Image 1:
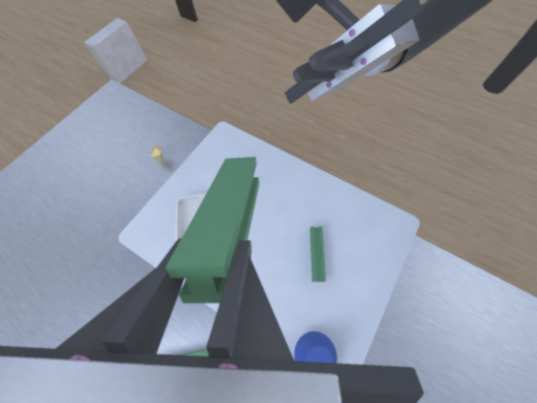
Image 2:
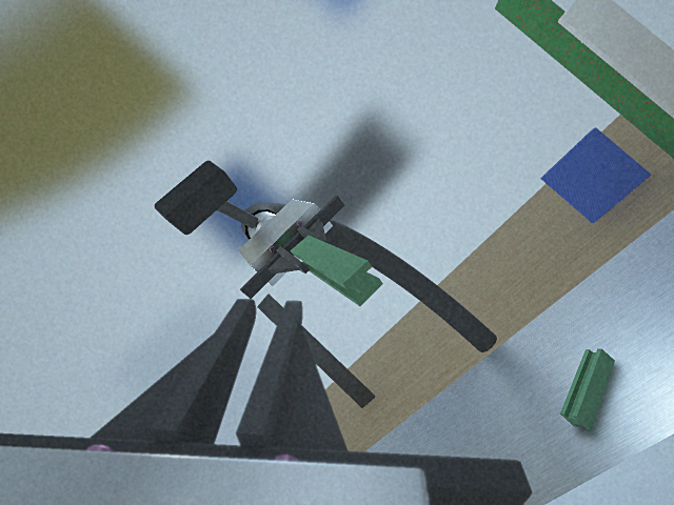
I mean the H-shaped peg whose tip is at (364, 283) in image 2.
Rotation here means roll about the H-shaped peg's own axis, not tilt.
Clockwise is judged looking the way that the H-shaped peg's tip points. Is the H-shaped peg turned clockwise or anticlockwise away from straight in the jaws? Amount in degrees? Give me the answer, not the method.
anticlockwise, 5°
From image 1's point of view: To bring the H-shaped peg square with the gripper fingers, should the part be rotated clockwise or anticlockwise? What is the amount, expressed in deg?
clockwise, 5°
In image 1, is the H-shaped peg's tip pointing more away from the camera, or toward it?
away
